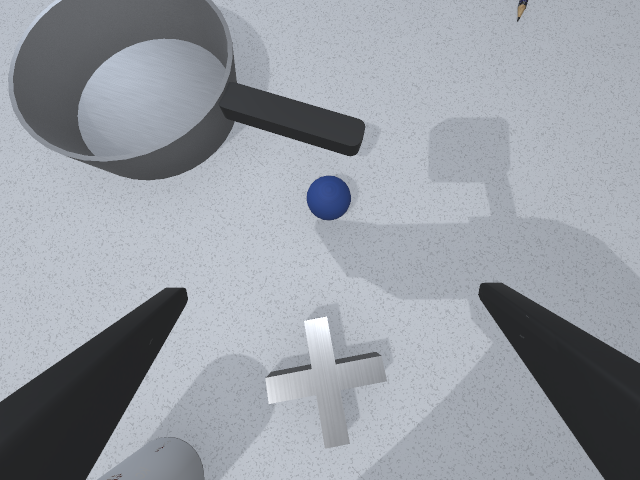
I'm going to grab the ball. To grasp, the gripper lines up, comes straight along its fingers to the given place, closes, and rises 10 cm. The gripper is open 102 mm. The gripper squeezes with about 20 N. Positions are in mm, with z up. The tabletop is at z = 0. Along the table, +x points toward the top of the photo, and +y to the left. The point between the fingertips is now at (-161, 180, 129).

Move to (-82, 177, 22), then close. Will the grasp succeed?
Yes.

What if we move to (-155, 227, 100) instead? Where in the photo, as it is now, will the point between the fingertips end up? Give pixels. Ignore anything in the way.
(225, 283)

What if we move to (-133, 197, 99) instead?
(292, 236)

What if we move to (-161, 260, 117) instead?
(127, 294)

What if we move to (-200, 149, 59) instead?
(386, 375)

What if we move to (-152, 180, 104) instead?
(330, 275)

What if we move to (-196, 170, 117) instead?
(360, 393)

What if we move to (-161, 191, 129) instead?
(299, 291)

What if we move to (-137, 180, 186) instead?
(337, 146)
